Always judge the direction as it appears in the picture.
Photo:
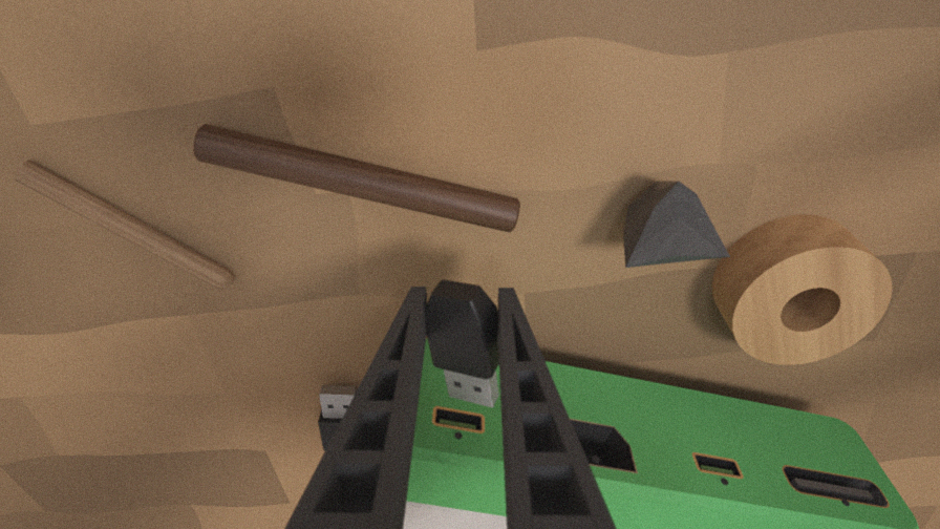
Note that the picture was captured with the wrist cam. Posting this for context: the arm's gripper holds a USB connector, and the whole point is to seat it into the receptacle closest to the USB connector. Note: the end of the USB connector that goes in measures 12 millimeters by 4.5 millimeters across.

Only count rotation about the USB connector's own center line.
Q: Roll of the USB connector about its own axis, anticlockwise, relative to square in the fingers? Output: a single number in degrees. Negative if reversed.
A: -23
